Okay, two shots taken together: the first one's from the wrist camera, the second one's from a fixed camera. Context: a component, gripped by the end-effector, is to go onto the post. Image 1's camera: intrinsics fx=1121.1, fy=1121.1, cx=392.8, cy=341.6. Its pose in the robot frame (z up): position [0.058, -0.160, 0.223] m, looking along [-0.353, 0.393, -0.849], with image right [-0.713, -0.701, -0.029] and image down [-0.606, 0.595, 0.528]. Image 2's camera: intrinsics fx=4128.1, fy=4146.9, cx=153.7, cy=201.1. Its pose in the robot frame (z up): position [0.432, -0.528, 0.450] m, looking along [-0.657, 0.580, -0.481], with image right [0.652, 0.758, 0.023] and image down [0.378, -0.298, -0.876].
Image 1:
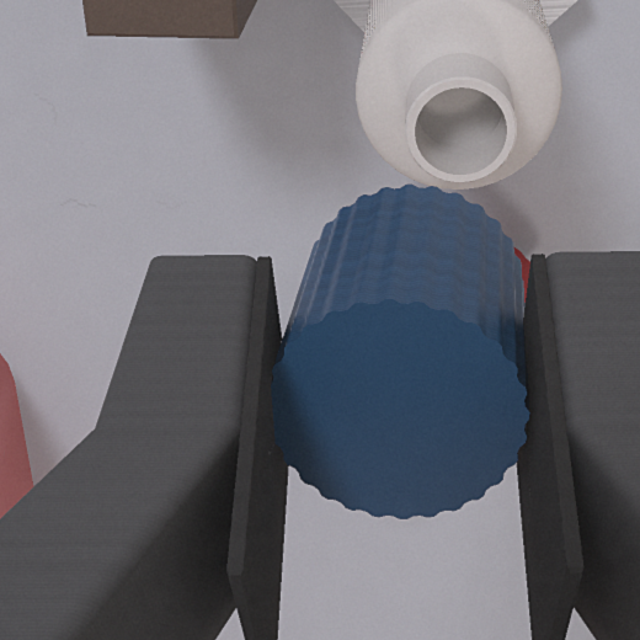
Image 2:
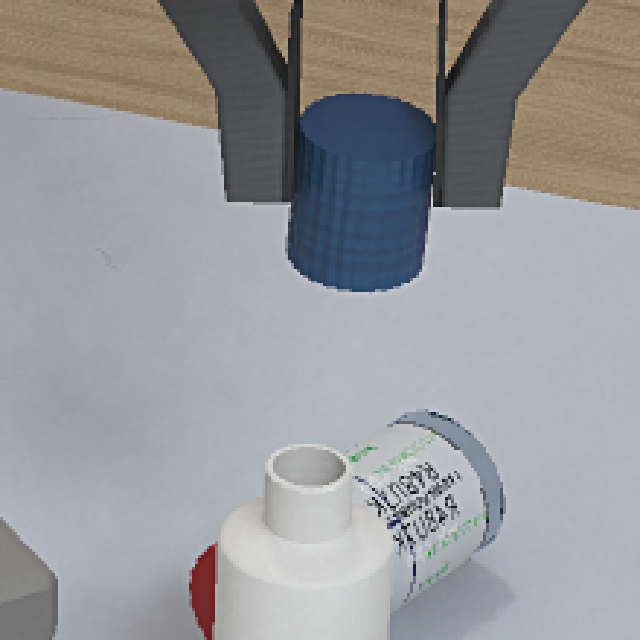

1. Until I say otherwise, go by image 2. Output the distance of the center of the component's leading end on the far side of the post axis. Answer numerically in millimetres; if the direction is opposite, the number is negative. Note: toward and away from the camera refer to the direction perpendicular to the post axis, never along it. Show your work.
Image 2: leading end at (354, 256), post at (309, 466)
Image 1: leading end at (414, 285), post at (460, 132)
Let g be the gap along the axis, d the offset away from image 2's camera, and s the offset to the right in image 2
s ≈ 5.6 mm
In image 2 it looks 34.1 mm out along the axis: 0.85 g + 0.53 d = 34.1
In image 1 it looks 15.1 mm out along the axis: 0.36 g + 0.93 d - 0.07 s = 15.1
Solving: g = 39.2 mm, d = 1.5 mm
Answer: 1.5
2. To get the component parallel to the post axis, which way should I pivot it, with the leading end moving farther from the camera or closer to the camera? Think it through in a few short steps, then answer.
If it were straight, the component would be seen about 61° from end-on
It's seen about 59° from end-on
Its tail end leans 61 - 59 = 2° closer to the camera, so its leading end points farther from the camera
Answer: closer
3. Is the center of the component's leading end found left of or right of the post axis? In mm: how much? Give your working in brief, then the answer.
Leading end at (354, 256), post at (309, 466)
Gap along the axis ≈ 39.6 mm
Pushed straight on, it lands at (343, 465)
Its miss has a component of 33.9 px right
Scale that way ≈ 6.04 px/mm
Offset = 33.9 / 6.04 = 5.6 mm
Answer: 5.6 mm right
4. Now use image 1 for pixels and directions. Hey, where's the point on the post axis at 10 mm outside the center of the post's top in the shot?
(462, 161)
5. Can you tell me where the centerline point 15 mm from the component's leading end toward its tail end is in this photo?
(404, 361)
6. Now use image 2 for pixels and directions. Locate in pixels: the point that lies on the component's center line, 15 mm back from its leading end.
(363, 175)
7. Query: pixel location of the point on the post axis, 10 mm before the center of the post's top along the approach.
(311, 415)
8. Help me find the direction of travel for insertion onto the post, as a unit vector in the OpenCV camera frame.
[-0.02, 0.88, 0.48]
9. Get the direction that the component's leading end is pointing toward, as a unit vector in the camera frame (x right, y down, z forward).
[-0.07, 0.86, 0.51]
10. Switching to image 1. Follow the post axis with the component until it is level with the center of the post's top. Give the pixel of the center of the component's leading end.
(418, 140)
